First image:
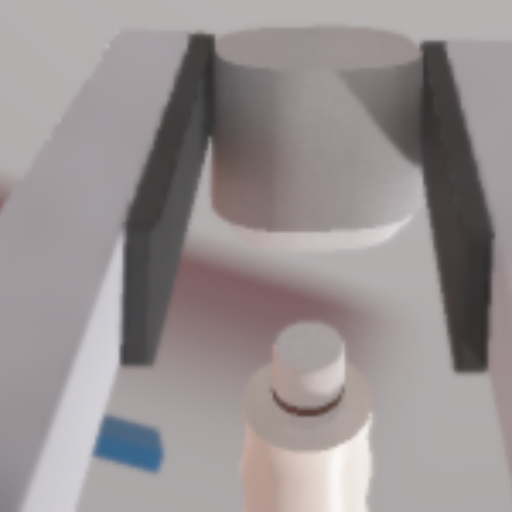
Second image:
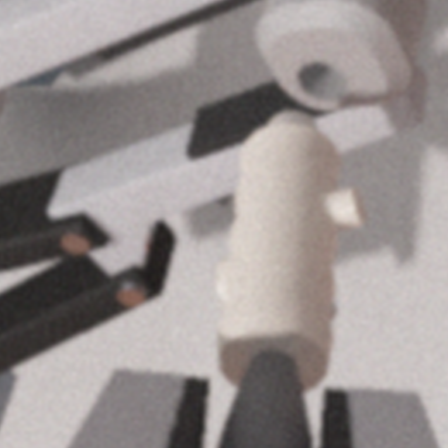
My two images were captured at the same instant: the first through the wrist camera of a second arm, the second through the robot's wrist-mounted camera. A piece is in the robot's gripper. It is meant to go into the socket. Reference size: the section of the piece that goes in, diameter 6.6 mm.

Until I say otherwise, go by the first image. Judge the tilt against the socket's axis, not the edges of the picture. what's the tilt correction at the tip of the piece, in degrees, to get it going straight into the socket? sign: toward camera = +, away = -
-14.1°

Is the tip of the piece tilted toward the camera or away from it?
toward
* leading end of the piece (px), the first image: [309, 345]
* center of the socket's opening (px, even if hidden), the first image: [294, 228]
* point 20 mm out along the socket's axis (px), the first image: [288, 458]
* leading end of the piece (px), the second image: [293, 130]
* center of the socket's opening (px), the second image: [322, 82]
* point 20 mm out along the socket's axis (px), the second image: [280, 199]
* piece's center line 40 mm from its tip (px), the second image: [269, 405]
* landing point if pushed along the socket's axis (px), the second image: [314, 73]
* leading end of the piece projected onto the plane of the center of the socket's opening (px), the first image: [311, 229]

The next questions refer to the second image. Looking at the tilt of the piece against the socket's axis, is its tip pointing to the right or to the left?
left

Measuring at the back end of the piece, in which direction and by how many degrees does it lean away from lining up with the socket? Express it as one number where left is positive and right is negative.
-10.1°

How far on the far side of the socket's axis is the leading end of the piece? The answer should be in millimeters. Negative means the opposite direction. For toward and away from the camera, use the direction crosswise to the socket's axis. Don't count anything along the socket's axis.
-1
